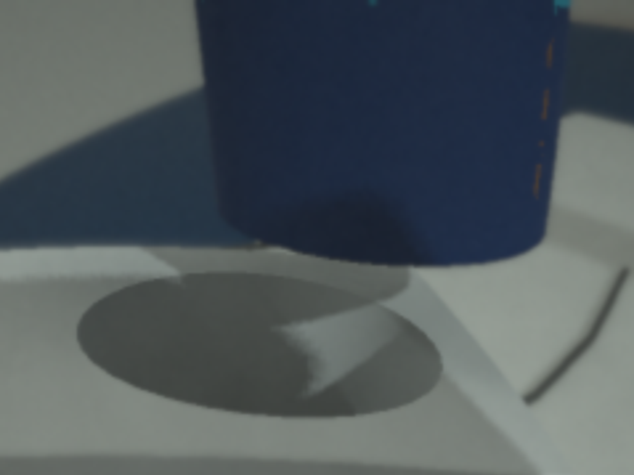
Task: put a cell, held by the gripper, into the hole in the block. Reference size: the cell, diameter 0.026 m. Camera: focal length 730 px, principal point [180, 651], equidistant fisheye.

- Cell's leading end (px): [381, 206]
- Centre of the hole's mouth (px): [261, 328]
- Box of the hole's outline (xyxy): [76, 272, 442, 418]
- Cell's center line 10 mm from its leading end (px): [383, 87]
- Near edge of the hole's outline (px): [235, 412]
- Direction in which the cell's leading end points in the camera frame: [0.11, 0.59, 0.80]

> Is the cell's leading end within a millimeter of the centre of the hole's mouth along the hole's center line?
No
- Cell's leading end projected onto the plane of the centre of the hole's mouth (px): [366, 303]
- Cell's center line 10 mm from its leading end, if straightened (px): [398, 87]

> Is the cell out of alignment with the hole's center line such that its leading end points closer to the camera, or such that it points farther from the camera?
Farther

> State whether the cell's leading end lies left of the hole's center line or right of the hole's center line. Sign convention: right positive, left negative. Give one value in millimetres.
7.8

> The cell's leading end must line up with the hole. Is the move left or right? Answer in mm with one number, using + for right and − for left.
-7.8

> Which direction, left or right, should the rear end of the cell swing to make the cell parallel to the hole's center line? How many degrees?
7 degrees right

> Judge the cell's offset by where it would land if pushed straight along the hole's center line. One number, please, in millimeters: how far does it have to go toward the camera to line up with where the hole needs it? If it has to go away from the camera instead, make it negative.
+9.5 mm

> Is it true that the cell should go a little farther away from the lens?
No
